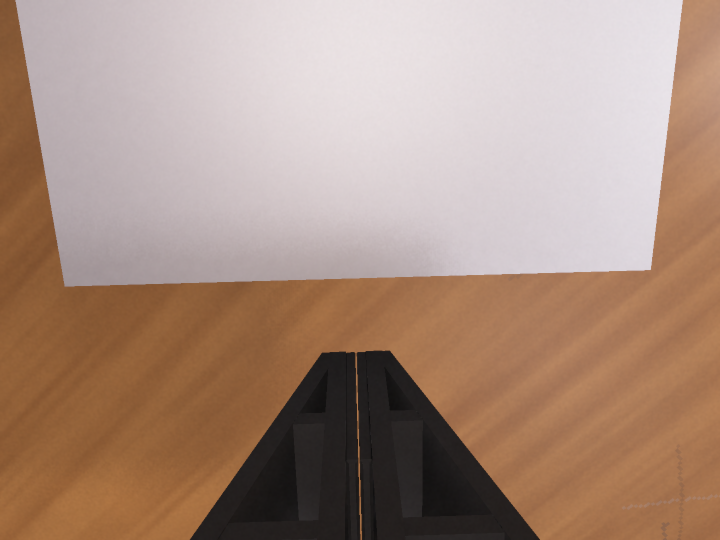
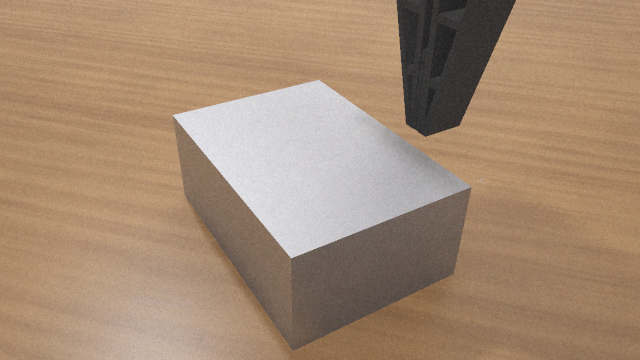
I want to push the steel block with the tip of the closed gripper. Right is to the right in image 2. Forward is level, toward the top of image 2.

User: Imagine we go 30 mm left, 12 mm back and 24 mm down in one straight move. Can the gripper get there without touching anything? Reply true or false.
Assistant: false
